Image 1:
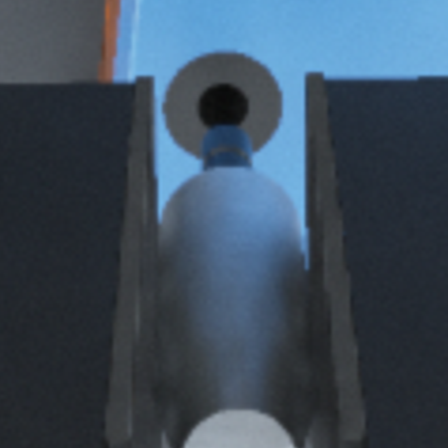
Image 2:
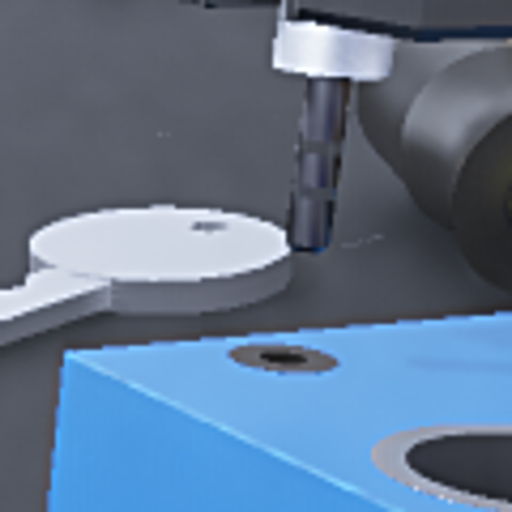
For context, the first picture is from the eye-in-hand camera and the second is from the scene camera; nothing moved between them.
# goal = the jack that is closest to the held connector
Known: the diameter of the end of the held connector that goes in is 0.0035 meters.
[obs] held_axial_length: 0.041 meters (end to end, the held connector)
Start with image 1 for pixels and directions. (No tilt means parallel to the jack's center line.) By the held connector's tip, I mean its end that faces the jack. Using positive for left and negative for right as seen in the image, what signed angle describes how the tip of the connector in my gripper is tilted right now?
-2°

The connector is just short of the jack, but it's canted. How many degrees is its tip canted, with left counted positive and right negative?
-2°

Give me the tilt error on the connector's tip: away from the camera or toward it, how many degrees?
Away from the camera, 4°

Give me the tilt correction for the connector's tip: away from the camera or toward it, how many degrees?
Toward the camera, 4°

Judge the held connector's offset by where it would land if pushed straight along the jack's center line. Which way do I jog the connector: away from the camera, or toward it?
away
